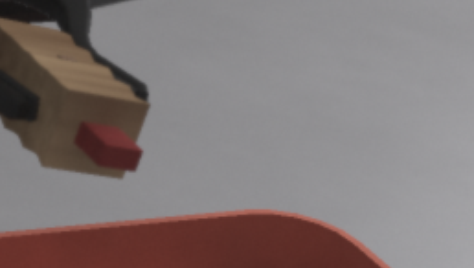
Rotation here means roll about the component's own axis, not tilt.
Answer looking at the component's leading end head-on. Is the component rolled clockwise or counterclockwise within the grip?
clockwise
